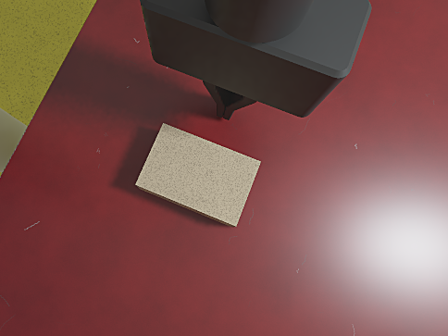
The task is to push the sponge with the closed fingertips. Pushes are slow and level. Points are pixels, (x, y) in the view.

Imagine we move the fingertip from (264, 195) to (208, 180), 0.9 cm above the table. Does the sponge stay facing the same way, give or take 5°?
Yes
